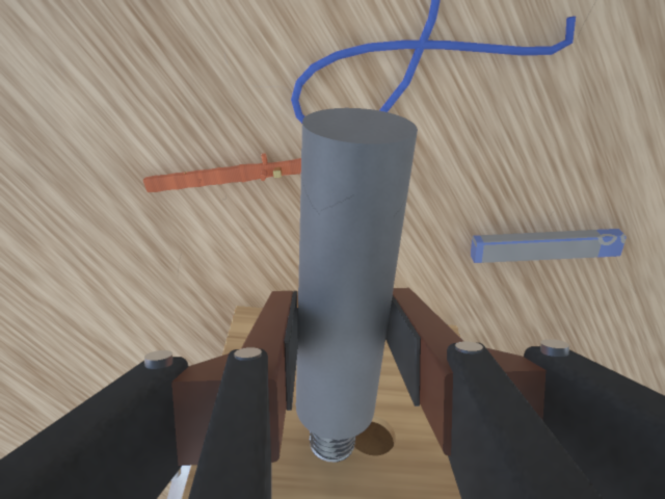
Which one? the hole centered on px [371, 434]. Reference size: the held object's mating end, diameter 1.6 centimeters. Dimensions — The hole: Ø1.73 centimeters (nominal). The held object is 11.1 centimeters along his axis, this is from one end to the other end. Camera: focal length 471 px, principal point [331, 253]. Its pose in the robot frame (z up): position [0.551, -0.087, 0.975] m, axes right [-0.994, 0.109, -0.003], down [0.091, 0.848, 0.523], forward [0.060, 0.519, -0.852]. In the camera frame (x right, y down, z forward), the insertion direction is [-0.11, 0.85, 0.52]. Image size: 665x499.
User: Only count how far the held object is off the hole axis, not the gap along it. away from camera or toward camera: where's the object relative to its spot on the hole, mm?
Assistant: toward camera, 9.2 mm
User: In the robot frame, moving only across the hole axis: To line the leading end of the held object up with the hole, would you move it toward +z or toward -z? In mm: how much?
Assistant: 6.3 mm -z
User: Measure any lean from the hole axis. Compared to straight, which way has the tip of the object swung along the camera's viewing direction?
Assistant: Away from the camera
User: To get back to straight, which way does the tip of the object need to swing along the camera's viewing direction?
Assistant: Toward the camera
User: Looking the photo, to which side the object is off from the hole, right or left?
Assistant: Left
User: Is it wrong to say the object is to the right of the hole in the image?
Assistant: Yes
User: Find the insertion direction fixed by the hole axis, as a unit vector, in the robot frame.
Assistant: [0.22, 0.98, 0.00]
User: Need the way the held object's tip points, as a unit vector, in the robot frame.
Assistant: [0.16, 0.99, -0.02]
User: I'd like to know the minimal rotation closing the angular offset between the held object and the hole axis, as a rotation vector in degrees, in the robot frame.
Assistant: [1, 0, -3]
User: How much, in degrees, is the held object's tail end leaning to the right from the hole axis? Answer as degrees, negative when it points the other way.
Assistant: -3
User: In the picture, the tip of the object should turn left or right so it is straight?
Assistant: left
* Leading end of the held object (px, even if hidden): [332, 442]
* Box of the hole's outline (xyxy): [348, 414, 395, 455]
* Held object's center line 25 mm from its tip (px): [336, 393]
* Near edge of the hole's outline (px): [368, 454]
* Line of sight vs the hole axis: 39 deg
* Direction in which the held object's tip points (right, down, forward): [-0.05, 0.84, 0.54]
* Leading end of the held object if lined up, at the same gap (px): [372, 430]
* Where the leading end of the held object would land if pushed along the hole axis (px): [331, 446]
